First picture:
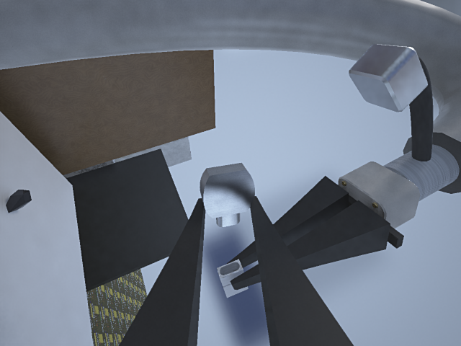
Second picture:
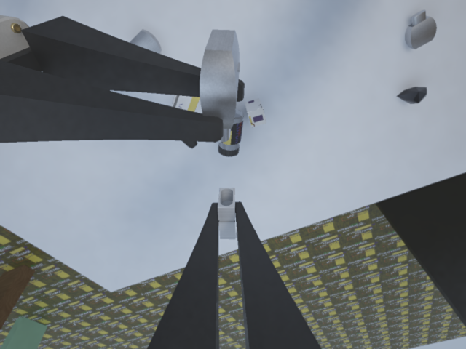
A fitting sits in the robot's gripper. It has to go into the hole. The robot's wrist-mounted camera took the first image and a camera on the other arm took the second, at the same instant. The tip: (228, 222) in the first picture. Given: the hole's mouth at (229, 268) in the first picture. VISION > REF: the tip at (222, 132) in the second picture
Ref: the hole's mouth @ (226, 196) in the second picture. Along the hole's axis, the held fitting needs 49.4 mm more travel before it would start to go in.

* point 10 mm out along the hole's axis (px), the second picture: (226, 184)
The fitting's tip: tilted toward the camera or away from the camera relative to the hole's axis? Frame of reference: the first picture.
toward
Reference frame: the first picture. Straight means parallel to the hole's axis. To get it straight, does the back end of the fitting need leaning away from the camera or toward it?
Toward the camera
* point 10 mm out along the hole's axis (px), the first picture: (227, 261)
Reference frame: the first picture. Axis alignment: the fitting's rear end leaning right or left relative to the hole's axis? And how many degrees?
9.6° right
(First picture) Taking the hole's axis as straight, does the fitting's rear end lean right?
yes
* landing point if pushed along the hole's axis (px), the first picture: (239, 264)
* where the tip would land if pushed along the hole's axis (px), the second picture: (226, 206)
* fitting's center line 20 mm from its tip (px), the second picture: (222, 94)
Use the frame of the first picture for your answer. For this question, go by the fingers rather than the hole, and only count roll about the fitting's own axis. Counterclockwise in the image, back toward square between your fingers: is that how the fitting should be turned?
No
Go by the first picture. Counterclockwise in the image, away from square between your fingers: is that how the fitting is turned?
Yes
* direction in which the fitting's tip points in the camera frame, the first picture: [0.03, 0.86, 0.51]
